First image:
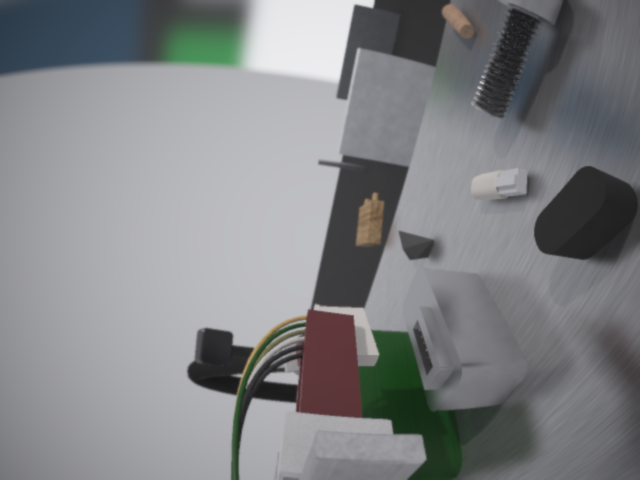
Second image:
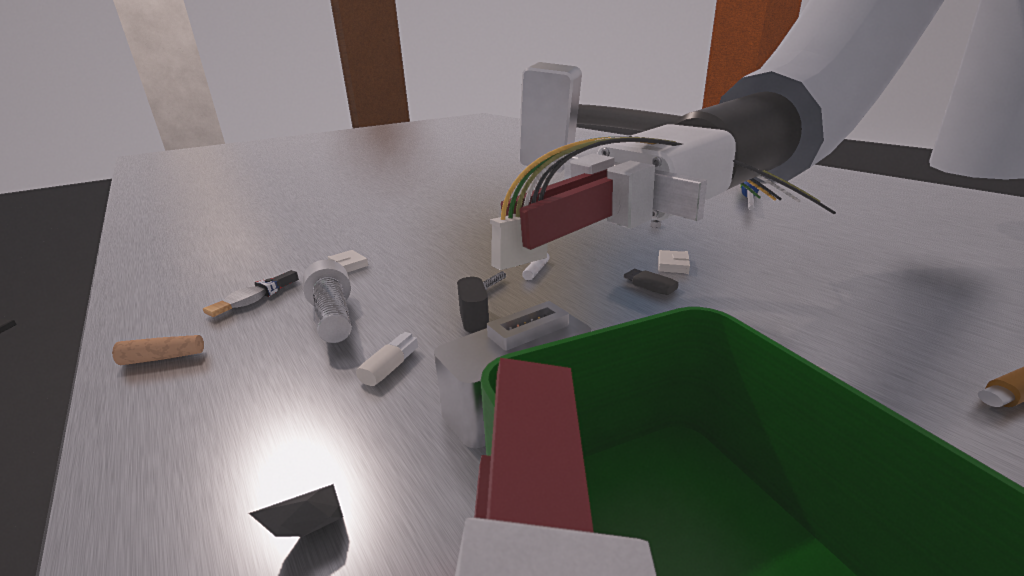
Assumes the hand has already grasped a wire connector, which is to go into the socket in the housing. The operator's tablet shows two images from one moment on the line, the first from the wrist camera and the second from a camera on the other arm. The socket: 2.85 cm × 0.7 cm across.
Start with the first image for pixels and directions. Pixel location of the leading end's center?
(369, 335)

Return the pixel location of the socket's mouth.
(422, 346)

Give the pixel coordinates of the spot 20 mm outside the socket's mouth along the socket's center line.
(381, 345)

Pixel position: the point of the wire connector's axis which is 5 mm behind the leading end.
(358, 335)

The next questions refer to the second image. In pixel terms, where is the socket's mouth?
(528, 318)

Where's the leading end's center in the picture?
(519, 262)

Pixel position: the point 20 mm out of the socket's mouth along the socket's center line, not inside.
(527, 281)

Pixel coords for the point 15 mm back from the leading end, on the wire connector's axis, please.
(520, 231)

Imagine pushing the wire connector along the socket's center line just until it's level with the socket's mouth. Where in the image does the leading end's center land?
(521, 313)

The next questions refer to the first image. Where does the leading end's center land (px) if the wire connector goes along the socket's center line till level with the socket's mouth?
(427, 337)

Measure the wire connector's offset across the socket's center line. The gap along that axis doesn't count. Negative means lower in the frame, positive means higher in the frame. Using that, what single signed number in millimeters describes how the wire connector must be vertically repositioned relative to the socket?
-4.0 mm

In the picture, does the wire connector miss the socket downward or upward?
It misses upward in the picture.

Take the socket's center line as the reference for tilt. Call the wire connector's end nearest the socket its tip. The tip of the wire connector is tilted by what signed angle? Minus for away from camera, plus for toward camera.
-3°

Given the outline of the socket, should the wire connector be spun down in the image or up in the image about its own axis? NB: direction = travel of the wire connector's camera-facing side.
Down

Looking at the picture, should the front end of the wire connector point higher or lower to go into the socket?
lower

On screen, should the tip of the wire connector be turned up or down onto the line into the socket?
down

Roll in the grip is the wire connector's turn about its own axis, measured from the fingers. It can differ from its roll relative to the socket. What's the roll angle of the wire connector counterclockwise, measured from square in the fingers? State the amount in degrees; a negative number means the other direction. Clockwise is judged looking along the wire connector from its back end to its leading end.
0

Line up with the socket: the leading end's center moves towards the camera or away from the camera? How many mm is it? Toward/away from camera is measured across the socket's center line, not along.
Away, 5.0 mm
